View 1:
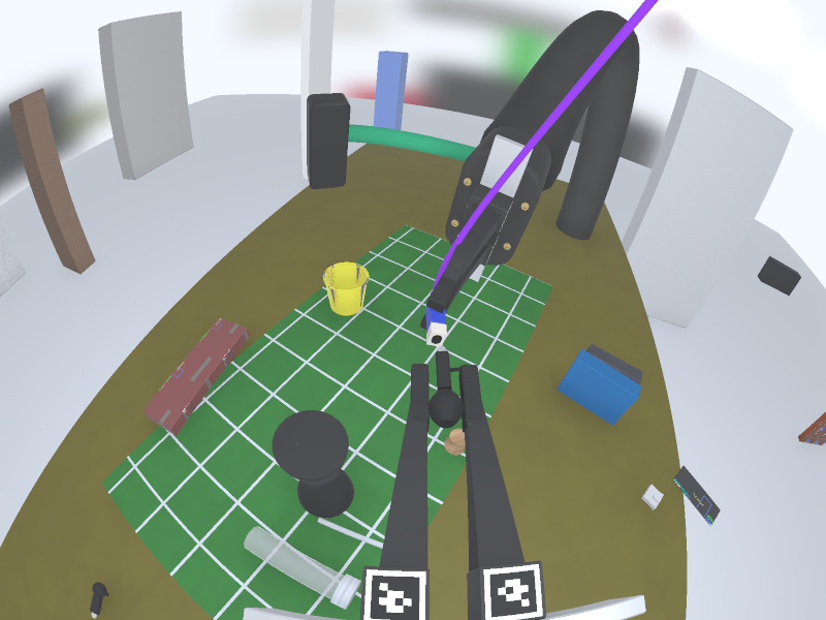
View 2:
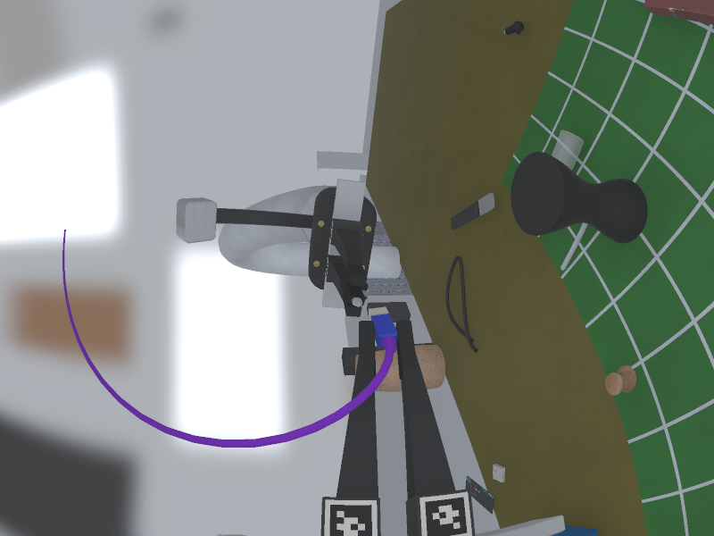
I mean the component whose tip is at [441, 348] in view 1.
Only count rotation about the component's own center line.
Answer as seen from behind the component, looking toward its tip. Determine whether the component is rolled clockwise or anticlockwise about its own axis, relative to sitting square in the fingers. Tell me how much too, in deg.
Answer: Anticlockwise, 8.7°
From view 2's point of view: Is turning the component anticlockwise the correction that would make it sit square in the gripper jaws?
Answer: Yes
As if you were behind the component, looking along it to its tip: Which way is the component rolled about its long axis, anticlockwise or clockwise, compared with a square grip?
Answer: Anticlockwise
